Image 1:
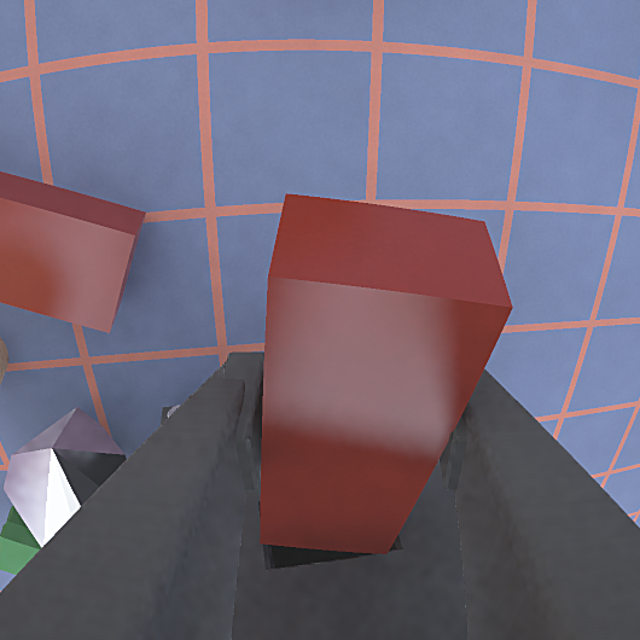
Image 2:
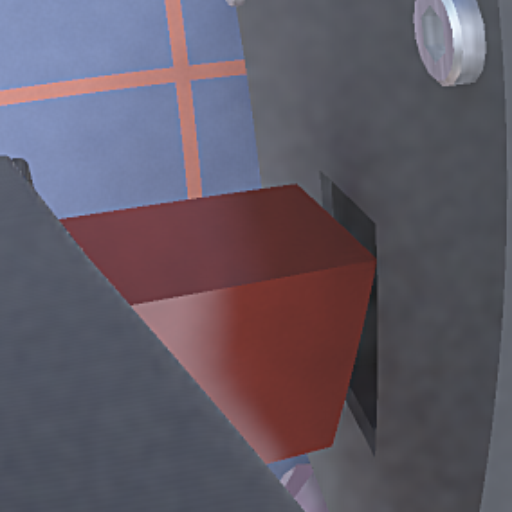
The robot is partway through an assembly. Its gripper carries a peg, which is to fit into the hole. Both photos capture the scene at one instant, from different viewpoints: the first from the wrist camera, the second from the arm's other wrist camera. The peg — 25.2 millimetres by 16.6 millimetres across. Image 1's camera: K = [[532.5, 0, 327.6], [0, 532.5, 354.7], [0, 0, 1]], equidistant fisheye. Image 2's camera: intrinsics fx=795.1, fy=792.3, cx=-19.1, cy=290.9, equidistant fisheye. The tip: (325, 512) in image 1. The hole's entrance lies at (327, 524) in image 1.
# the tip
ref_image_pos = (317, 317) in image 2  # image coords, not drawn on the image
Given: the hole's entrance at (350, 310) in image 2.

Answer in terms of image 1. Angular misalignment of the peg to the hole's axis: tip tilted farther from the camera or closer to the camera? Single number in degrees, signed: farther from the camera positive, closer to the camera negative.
14
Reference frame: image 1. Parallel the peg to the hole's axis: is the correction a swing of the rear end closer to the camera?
No
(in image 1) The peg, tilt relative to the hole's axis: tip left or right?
Left
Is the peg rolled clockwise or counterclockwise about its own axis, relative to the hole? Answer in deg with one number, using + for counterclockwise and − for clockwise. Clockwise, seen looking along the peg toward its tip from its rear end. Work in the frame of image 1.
-12
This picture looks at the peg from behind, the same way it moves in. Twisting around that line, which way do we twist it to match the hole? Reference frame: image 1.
Counterclockwise.
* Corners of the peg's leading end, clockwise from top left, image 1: (268, 472), (385, 483), (387, 554), (259, 543)
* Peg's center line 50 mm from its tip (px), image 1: (368, 341)
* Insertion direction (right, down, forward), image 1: [0.03, 0.83, 0.55]
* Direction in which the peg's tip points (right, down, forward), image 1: [-0.11, 0.68, 0.73]
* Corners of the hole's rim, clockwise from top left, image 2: (322, 180), (372, 229), (372, 445), (332, 370)
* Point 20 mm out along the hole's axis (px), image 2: (179, 340)
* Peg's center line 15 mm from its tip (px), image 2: (196, 341)
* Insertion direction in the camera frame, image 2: [0.97, -0.16, -0.19]
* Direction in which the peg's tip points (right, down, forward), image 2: [0.98, -0.17, 0.09]
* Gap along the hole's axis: 4 mm
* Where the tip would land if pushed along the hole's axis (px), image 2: (350, 311)
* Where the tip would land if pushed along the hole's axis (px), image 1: (326, 524)
